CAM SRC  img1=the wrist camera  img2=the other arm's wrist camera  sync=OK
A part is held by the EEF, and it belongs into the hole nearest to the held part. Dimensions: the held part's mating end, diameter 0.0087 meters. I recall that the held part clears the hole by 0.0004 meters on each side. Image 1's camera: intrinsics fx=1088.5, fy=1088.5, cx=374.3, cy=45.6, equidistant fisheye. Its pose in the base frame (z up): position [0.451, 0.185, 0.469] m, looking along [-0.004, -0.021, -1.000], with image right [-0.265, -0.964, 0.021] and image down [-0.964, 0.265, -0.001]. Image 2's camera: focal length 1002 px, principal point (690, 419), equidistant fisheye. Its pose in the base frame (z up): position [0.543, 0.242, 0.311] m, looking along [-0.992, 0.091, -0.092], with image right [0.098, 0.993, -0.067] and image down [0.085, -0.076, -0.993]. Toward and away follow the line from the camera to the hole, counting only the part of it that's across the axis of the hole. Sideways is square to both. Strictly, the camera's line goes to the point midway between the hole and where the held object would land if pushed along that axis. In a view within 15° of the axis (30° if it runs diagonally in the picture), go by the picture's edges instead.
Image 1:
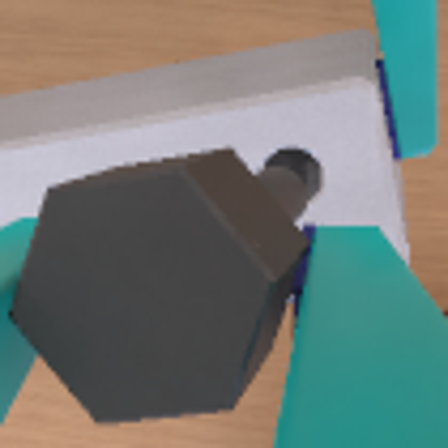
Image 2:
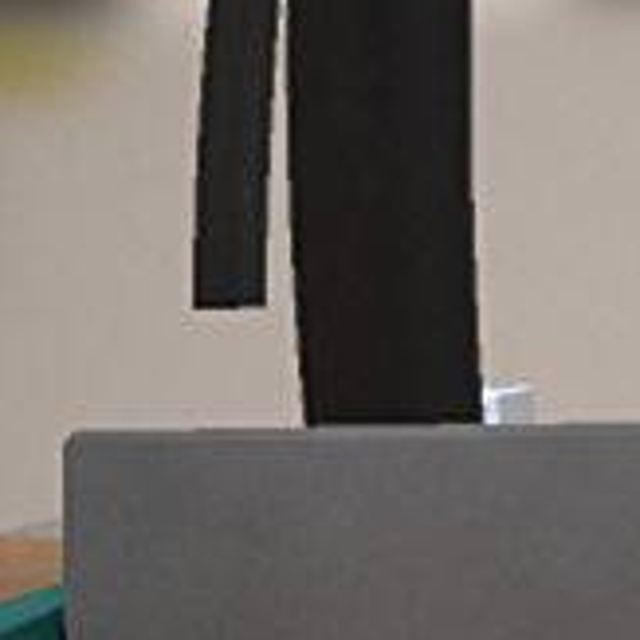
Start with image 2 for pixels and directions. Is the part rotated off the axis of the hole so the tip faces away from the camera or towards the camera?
Away
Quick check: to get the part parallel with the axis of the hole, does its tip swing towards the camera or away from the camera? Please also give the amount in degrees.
Towards, 11°
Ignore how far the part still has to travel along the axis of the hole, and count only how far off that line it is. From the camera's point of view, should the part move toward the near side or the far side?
Toward the far side.
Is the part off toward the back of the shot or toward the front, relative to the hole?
Toward the front
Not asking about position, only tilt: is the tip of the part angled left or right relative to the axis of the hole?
Right
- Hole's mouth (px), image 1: (292, 177)
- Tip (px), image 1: (277, 197)
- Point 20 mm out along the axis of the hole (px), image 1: (281, 220)
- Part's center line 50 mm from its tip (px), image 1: (192, 259)
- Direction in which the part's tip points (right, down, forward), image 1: [0.08, 0.02, 1.00]
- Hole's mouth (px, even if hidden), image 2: (226, 436)
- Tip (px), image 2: (229, 308)
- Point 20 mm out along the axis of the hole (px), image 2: (233, 264)
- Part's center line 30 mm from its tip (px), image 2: (240, 48)
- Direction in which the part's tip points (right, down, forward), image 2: [-0.03, 0.99, 0.12]
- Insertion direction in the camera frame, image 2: [0.02, 1.00, -0.08]
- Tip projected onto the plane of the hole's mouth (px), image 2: (225, 435)
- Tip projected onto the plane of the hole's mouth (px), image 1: (285, 168)
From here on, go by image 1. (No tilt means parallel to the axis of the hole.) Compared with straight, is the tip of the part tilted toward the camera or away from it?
The tip is tilted 10° away from the camera.
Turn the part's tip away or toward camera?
toward
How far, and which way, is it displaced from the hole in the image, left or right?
1.4 mm left
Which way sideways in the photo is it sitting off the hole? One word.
left
